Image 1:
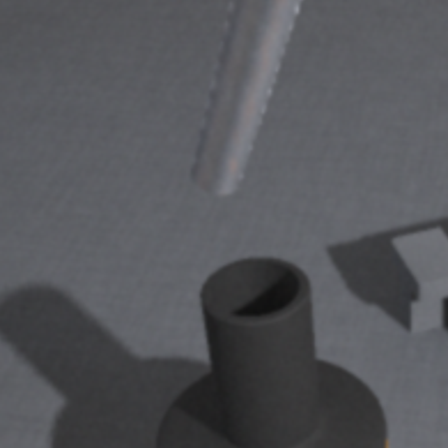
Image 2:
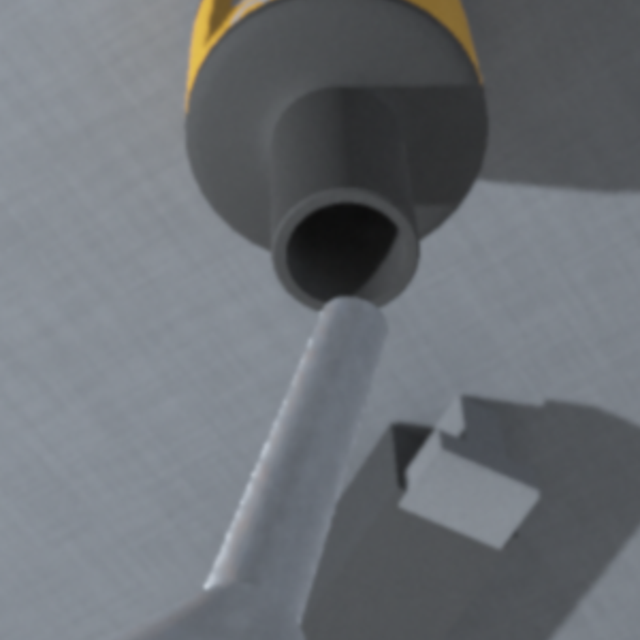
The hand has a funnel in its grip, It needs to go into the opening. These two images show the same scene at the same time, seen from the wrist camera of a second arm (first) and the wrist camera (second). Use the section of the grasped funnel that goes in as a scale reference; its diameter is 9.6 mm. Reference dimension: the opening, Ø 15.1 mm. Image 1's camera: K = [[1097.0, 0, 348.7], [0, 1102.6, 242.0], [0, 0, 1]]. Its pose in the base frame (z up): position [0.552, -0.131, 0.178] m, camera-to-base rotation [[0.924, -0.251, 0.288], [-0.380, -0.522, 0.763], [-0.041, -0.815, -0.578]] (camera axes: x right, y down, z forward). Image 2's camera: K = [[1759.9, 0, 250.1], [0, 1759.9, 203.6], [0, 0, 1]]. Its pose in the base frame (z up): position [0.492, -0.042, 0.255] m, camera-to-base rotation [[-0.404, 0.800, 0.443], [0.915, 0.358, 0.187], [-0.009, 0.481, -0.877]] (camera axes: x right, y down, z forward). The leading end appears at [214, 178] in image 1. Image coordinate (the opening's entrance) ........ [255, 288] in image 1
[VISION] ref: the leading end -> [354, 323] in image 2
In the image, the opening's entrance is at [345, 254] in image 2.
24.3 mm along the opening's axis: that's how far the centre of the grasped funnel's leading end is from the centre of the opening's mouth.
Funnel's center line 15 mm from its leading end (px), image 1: [238, 97]
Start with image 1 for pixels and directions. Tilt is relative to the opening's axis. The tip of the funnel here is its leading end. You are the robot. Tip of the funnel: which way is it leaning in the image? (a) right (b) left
b
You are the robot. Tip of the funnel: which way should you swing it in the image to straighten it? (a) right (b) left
a
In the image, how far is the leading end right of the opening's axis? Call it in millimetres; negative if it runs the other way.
-4
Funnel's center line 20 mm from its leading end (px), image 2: [307, 453]
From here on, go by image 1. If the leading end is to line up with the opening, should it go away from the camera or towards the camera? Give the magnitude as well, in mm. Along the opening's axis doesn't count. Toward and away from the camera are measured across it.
3 mm away
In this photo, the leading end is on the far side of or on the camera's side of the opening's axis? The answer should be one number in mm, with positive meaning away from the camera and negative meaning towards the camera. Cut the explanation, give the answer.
-3
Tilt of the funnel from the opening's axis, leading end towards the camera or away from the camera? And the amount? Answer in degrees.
6° away
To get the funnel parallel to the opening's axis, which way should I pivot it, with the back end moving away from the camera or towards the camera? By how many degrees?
6° away
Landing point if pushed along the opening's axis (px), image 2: [346, 216]
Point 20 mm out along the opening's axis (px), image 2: [352, 343]
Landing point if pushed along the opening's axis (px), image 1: [231, 303]
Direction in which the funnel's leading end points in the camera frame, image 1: [-0.30, 0.75, 0.59]
